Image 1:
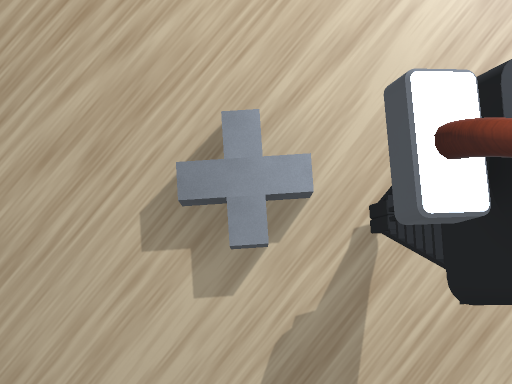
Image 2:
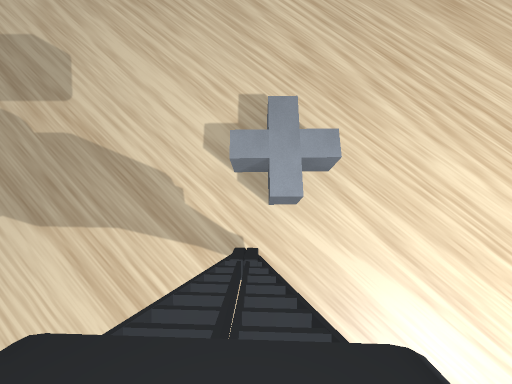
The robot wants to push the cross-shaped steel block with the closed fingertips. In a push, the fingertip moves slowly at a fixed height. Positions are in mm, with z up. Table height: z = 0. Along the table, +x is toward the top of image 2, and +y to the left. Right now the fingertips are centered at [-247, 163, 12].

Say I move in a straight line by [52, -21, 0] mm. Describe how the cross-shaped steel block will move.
It slides along with almost no turn.
